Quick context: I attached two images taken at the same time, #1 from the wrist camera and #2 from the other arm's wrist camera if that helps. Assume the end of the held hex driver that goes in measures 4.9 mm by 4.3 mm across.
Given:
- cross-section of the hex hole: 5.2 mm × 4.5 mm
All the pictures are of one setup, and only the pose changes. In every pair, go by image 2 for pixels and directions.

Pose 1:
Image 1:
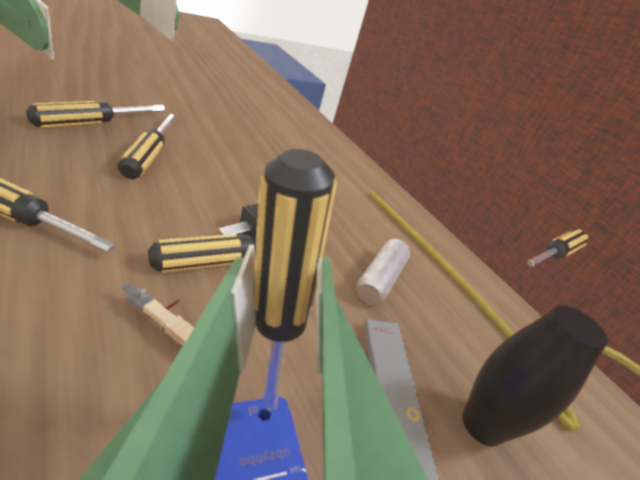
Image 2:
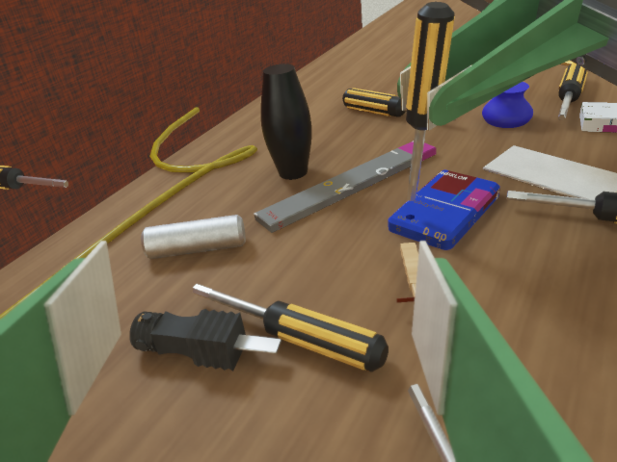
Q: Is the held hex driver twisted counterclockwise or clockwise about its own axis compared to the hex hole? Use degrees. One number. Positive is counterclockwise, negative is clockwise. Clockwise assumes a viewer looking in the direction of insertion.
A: -14

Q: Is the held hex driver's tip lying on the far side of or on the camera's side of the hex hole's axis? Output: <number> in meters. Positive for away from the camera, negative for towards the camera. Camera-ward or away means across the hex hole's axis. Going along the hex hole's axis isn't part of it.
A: 0.0010

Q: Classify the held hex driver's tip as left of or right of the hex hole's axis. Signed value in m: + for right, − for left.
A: 0.0005

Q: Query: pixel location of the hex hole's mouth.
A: (410,217)

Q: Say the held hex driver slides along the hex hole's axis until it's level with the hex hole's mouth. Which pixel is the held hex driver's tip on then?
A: (411,216)

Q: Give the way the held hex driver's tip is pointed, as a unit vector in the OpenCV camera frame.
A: [0.01, 0.77, 0.63]

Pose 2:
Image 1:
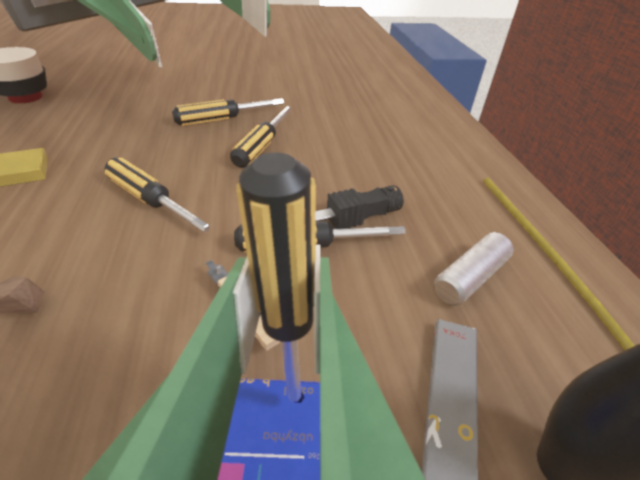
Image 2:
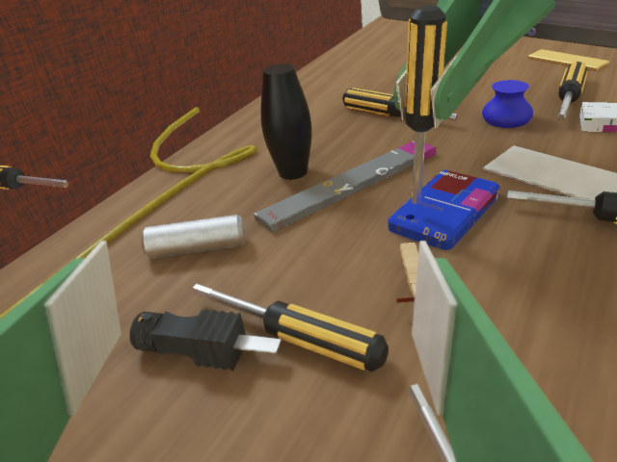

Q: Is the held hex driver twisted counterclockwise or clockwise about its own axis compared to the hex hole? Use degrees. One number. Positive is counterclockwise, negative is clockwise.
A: 1

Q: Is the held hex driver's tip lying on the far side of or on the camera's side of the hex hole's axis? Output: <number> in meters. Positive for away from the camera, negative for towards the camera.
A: 0.0025

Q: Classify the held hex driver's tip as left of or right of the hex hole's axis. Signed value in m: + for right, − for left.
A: 0.0029

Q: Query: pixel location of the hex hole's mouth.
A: (410,217)

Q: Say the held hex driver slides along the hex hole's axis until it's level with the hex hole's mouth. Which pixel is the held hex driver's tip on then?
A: (415,214)

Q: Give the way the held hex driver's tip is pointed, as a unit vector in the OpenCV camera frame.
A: [0.07, 0.80, 0.59]

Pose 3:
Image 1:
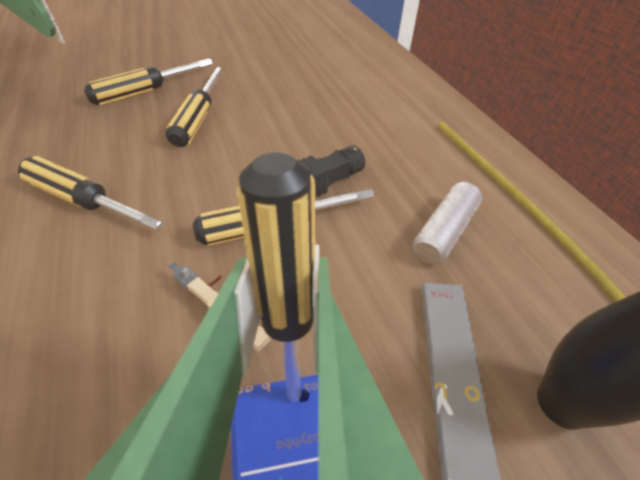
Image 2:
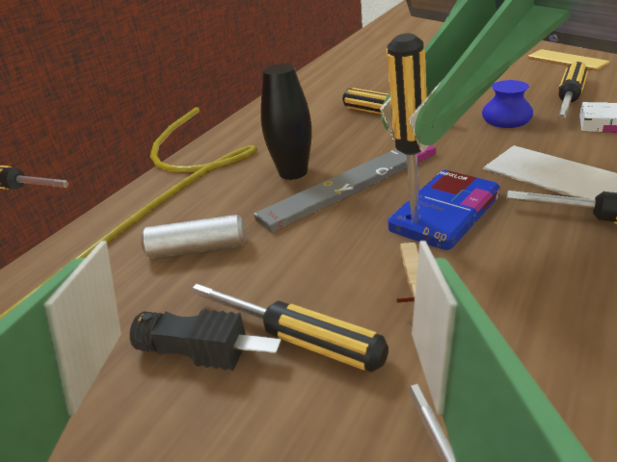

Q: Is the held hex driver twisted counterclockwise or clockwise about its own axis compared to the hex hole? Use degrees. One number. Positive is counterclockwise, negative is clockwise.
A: -1

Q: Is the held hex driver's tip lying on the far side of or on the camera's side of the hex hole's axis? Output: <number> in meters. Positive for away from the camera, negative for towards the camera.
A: -0.0018

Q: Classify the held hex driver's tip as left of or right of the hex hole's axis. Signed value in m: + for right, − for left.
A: 0.0027

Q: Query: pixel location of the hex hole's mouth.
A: (410,217)

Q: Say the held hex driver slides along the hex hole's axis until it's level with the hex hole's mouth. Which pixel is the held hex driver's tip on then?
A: (415,218)

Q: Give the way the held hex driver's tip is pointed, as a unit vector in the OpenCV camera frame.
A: [0.17, 0.75, 0.64]
